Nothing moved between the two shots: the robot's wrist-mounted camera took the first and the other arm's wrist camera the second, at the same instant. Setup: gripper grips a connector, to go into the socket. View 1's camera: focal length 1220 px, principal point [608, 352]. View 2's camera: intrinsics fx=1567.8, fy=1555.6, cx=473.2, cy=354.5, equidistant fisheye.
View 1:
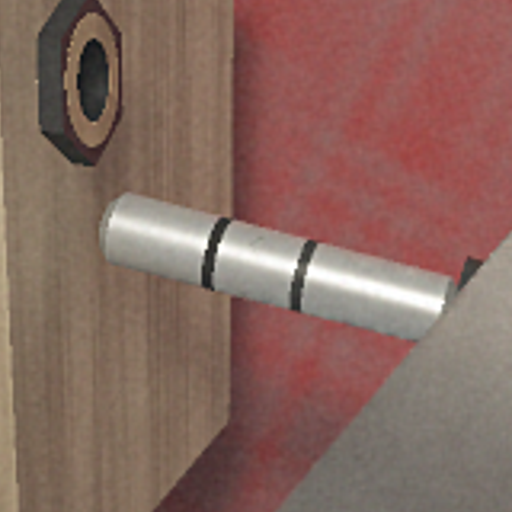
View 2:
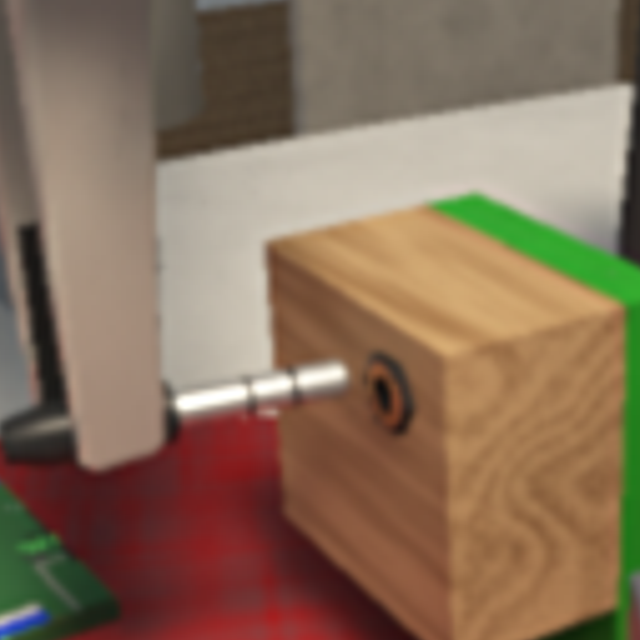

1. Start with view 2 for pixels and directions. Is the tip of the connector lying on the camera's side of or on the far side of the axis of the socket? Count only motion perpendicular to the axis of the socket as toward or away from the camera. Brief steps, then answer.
View 2: tip at [345, 377], socket at [383, 395]
View 1: tip at [109, 225], socket at [93, 80]
Let g be the gap along the axis, d the offset away from view 2's camera, and s the offset downward in view 2
s ≈ -4.6 mm
In view 2 it looks 5.3 mm out along the axis: 0.9 g + 0.43 d = 5.3
In view 1 it looks 12.0 mm across the axis (down is positive): 0.82 d - 0.57 s = 12.0
Solving: g = 0.4 mm, d = 11.4 mm
So: Far side
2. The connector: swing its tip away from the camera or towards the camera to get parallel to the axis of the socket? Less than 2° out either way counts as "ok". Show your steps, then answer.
If it were straight, the connector would be seen about 66° from end-on
It's seen about 74° from end-on
Its back end leans 74 - 66 = 8° away from the camera, so its tip points towards the camera
So: Away
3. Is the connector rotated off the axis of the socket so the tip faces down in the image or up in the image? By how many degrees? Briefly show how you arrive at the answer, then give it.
Tip at [345, 377]
50 mm back along its center line: [50, 434]
If it were straight, that would be at [62, 454]
The difference has a component of 23.6 px up in the image
At about 6.33 px/mm, that's 23.6 / 6.33 = 3.7 mm
Its back end leans asin(3.7 / 50) = 4° that way, so its tip points down in the image
So: Down, 4°
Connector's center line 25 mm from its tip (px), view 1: [396, 299]
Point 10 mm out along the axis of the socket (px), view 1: [217, 93]
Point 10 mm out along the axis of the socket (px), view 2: [328, 410]
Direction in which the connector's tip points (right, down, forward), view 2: [0.92, -0.18, 0.35]
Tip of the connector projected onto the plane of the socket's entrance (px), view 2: [348, 376]
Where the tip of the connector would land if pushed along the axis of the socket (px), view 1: [103, 225]
